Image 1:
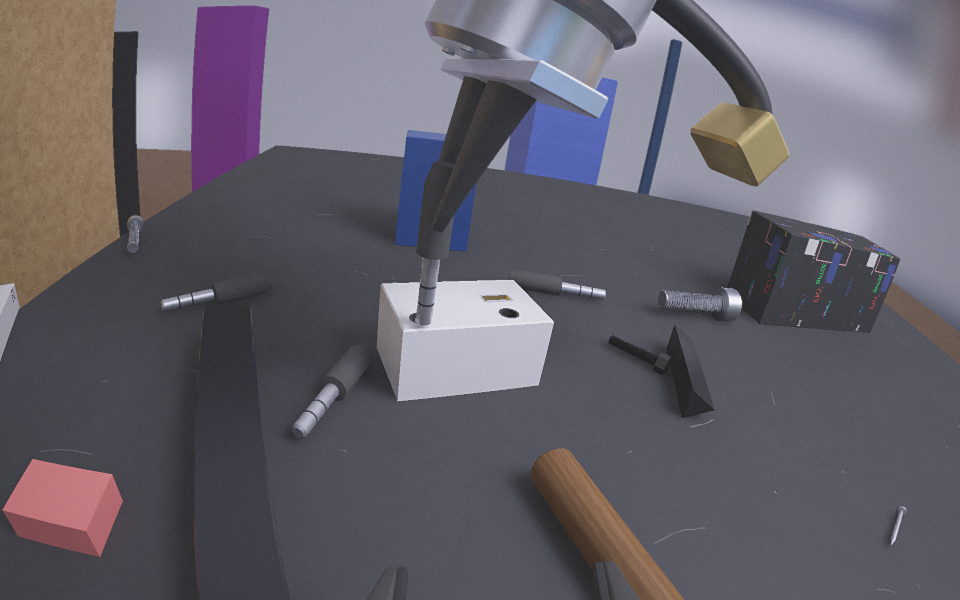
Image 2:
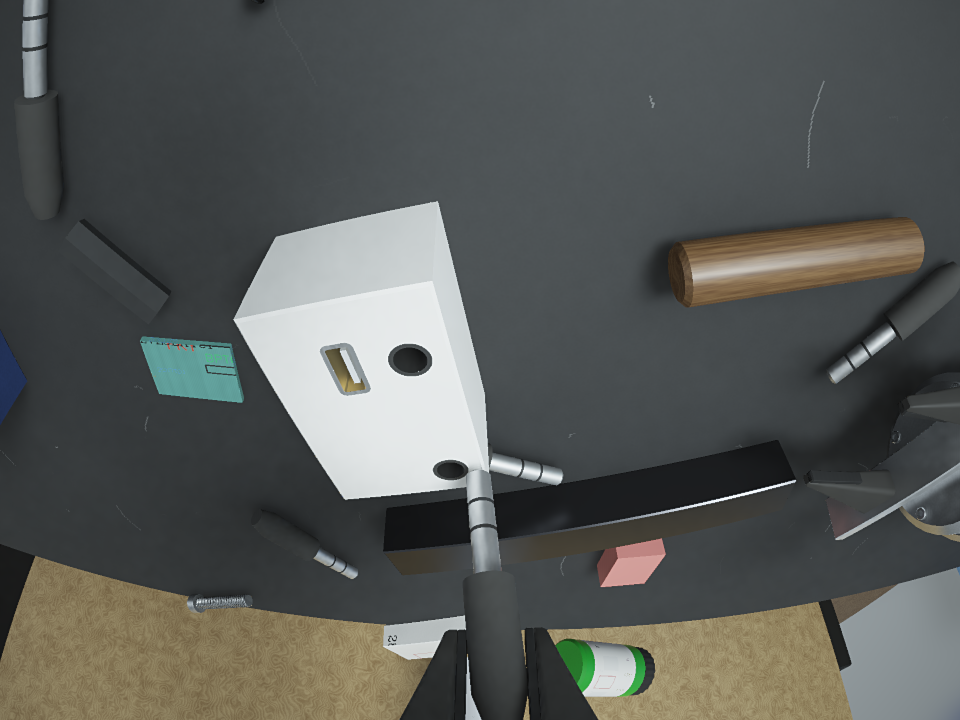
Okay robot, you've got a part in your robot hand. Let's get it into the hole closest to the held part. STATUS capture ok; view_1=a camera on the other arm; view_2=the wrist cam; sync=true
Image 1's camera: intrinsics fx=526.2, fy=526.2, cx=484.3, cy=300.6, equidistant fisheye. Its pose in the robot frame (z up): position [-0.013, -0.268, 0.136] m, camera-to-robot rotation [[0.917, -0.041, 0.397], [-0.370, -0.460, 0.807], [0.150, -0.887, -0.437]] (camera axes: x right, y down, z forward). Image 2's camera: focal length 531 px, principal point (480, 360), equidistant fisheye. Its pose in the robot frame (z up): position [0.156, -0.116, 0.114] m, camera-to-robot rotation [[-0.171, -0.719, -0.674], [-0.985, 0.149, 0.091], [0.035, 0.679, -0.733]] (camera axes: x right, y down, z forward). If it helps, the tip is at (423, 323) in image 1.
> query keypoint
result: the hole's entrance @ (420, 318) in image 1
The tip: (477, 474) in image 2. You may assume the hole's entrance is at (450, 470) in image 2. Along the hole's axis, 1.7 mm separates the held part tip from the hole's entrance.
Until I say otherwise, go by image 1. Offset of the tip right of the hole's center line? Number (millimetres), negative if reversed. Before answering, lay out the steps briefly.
Tip at (423, 323), hole at (420, 318)
Gap along the axis ≈ 1.7 mm
Pushed straight in, it lands at (423, 326)
Its miss has a component of 3.5 px right
Scale that way ≈ 2.53 px/mm
Offset = 3.5 / 2.53 = 1.4 mm
Answer: 1.4
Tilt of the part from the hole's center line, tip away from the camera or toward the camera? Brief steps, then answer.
Tip at (423, 323)
50 mm back along its center line: (439, 200)
If it were straight, that would be at (438, 198)
The difference has a component of 1.8 px toward the camera
At about 0.77 px/mm, that's 1.8 / 0.77 = 2.3 mm
Its tail end leans asin(2.3 / 50) = 3° that way, so its tip points away from the camera
Answer: Away
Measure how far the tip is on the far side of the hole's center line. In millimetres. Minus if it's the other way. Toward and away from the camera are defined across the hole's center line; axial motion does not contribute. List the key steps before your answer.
Image 1: tip at (423, 323), hole at (420, 318)
Image 2: tip at (477, 474), hole at (450, 470)
Let g be the gap along the axis, d the offset away from image 1's camera, and s the offset to the right in image 1
s ≈ 1.4 mm
In image 1 it looks -1.8 mm out along the axis: 0.88 g + 0.48 d = -1.8
In image 2 it looks 7.0 mm across the axis (right is positive): -0.99 d + 0.12 s = 7.0
Solving: g = 1.7 mm, d = -6.9 mm
Answer: -6.9
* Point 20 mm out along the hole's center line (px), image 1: (425, 272)
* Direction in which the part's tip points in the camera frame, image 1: [-0.16, 0.86, 0.48]
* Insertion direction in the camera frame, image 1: [-0.15, 0.89, 0.44]
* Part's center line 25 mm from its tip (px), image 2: (486, 561)
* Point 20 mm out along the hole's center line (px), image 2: (450, 538)
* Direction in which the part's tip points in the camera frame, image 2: [-0.08, -0.68, 0.73]
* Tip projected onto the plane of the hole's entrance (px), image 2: (477, 468)
